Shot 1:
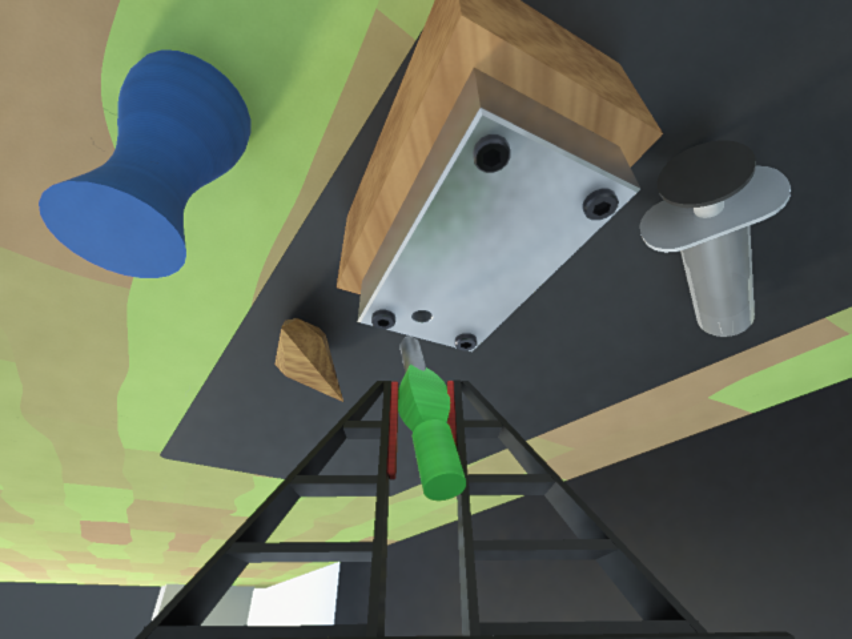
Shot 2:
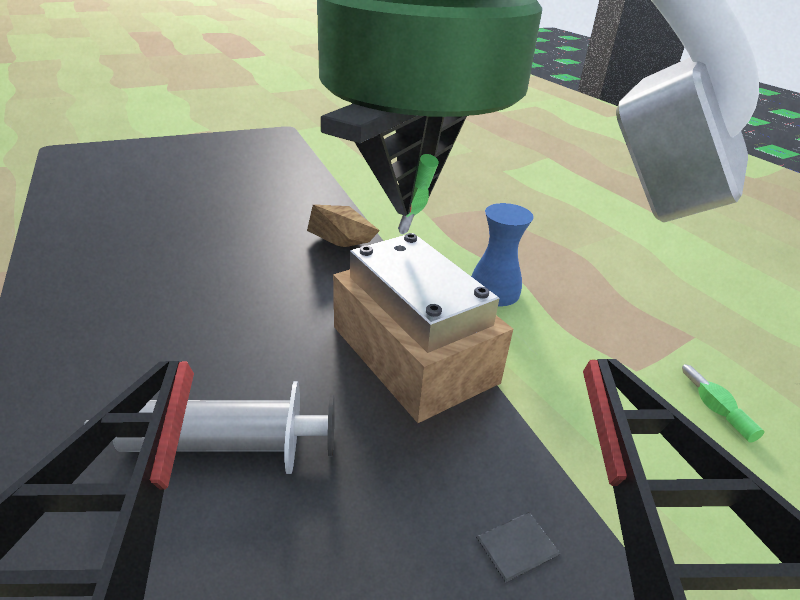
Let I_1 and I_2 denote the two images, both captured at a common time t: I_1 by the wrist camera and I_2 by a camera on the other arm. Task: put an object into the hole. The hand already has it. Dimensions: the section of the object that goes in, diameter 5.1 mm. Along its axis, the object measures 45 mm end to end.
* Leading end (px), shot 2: x=402, y=232
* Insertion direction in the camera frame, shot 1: [-0.01, -0.81, 0.58]
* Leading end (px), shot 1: x=408, y=340

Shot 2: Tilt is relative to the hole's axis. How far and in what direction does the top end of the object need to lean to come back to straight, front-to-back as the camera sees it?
18° away from the camera

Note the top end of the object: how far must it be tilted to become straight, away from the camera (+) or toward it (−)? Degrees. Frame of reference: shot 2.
18°
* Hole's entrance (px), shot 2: x=400, y=248
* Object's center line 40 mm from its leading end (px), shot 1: x=439, y=465
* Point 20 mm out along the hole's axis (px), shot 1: x=422, y=382
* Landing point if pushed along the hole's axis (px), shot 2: x=401, y=244
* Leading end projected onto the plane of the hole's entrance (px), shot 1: x=408, y=320
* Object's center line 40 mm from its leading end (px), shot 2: x=426, y=169
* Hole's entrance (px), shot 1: x=422, y=316
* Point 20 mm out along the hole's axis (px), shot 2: x=402, y=210

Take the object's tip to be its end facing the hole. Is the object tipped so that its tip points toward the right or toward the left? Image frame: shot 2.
Its tip points toward the left.

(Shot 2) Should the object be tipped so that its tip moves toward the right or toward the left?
Its tip should move toward the right.

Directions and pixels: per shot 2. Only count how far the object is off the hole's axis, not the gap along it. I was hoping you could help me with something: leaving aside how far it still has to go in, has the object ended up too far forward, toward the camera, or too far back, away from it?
back

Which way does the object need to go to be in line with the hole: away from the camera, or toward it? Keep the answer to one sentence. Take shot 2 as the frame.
It needs to go toward the camera.

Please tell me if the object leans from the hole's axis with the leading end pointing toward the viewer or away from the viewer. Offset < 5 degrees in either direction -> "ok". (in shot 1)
Away

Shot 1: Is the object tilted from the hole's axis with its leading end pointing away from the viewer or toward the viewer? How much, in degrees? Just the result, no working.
Away, 20 degrees
